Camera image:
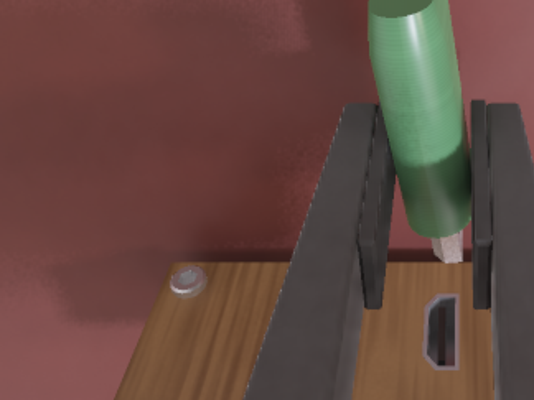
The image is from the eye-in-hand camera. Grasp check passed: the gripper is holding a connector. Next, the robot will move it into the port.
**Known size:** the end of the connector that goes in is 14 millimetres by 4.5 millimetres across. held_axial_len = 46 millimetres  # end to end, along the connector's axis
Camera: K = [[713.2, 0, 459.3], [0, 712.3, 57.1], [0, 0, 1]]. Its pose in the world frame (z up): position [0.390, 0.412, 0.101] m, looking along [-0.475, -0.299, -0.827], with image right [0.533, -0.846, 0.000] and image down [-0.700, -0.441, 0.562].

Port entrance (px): (441, 330)
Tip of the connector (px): (448, 230)
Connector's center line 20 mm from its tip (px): (431, 138)
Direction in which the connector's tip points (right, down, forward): [0.12, 0.83, 0.55]
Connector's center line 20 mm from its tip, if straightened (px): (447, 139)
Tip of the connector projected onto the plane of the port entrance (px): (449, 326)
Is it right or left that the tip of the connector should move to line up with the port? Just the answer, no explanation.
Left
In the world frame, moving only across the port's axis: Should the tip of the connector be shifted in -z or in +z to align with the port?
+z
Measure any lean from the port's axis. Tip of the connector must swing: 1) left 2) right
1
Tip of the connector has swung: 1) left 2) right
2
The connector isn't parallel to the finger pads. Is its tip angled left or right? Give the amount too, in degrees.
7 degrees right
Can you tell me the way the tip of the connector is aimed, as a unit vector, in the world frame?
[-0.78, -0.63, 0.01]
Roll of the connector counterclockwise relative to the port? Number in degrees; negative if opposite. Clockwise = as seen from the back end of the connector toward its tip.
0
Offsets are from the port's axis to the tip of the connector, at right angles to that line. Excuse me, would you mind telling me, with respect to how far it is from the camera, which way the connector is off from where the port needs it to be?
Too far from the camera
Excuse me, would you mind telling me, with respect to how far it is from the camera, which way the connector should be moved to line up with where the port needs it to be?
Nearer the camera
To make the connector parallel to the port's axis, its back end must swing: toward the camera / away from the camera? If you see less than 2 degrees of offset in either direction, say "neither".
neither
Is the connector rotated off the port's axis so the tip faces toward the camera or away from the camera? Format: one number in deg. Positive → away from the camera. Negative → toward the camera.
-1
